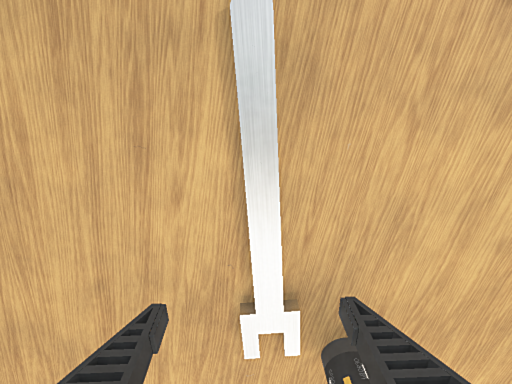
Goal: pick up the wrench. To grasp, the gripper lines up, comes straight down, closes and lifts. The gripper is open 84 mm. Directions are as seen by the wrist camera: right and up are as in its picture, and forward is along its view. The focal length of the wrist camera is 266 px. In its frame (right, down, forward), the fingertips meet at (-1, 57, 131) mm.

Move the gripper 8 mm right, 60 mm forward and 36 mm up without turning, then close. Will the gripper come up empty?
Yes.

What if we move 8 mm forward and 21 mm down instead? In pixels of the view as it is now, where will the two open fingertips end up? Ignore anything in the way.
(172, 344) and (334, 338)

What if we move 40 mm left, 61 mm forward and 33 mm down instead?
(140, 318) and (257, 314)

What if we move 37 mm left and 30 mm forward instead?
(123, 289) and (263, 284)

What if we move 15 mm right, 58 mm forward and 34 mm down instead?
(217, 323) and (335, 318)
